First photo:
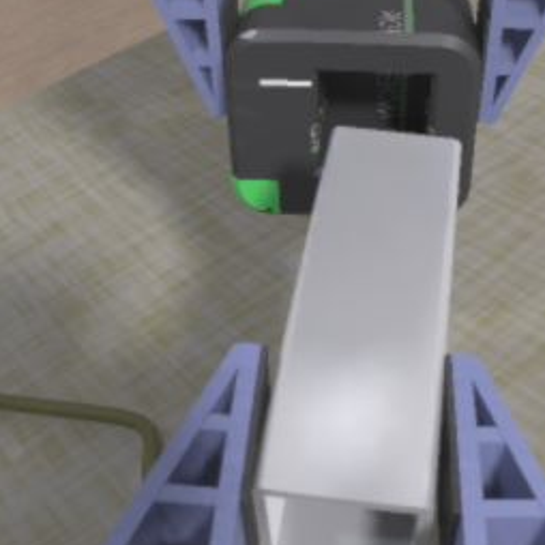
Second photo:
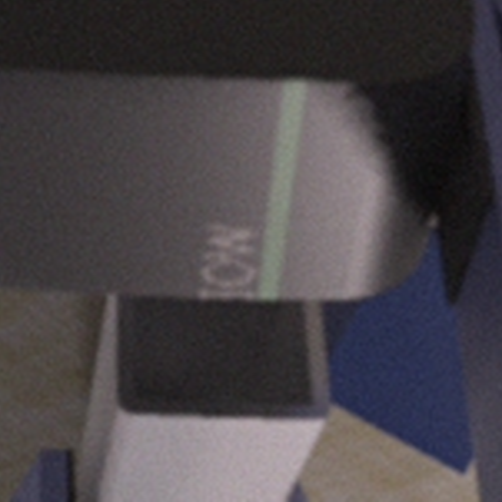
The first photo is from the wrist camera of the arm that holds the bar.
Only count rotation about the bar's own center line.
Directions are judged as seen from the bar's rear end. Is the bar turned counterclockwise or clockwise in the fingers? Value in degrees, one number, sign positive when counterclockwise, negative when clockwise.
0
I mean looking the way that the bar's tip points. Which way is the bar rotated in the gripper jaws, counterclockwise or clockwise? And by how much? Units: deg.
0 degrees
